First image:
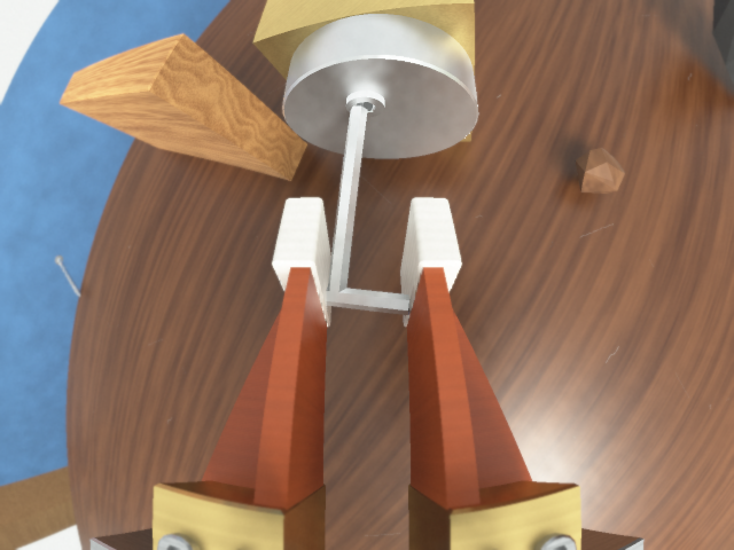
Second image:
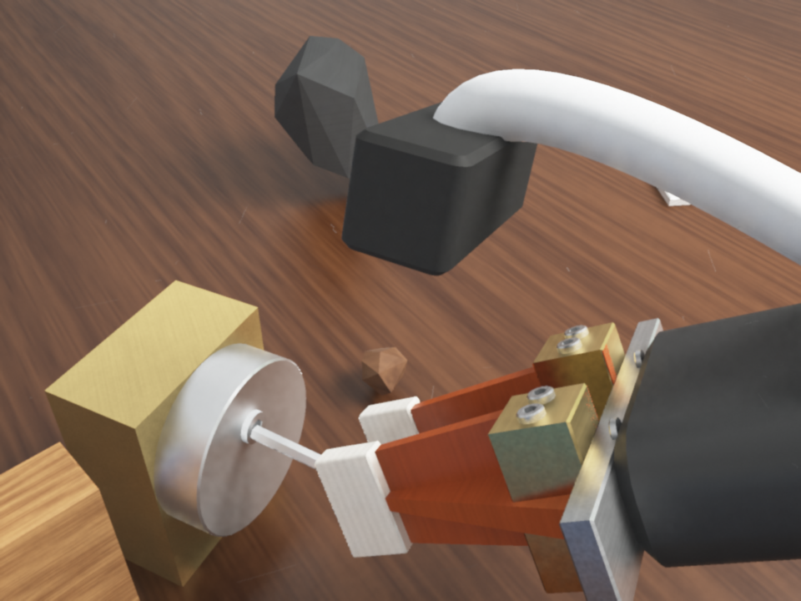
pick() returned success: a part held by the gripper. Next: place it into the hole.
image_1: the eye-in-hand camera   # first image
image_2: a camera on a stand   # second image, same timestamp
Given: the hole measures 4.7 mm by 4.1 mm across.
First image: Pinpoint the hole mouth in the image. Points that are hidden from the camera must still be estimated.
(365, 107)
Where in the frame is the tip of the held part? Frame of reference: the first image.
(359, 109)
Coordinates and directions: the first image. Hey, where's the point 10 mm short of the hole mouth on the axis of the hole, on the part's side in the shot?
(363, 143)
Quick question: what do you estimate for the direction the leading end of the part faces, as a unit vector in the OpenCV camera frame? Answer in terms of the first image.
[0.10, -0.99, 0.03]
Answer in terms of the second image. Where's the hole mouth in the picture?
(256, 428)
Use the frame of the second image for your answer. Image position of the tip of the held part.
(254, 432)
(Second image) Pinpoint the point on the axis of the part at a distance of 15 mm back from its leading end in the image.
(300, 453)
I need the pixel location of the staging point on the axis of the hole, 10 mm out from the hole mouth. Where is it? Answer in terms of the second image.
(288, 440)
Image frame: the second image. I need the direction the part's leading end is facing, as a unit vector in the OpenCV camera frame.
[-0.86, -0.31, 0.40]
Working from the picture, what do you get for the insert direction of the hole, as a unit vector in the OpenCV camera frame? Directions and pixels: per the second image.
[-0.90, -0.27, 0.35]
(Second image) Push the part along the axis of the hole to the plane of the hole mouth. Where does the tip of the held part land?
(253, 431)
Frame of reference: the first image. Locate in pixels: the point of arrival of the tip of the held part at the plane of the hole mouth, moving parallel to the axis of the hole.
(359, 108)
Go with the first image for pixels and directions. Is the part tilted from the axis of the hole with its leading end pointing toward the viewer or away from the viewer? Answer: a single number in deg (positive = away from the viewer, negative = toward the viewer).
-1
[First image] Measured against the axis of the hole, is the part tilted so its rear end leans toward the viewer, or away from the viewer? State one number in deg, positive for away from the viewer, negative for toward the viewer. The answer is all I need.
1
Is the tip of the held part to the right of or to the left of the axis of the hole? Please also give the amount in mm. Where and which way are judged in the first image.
left, 1 mm
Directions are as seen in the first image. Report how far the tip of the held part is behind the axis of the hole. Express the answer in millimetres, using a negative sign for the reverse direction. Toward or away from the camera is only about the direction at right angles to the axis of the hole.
0
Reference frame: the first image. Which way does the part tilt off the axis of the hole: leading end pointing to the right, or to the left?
right
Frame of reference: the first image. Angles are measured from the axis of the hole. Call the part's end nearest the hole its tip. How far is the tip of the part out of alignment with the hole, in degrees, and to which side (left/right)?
4 degrees, right
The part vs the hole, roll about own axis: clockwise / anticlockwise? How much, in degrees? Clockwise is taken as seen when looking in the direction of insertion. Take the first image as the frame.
clockwise, 4 degrees
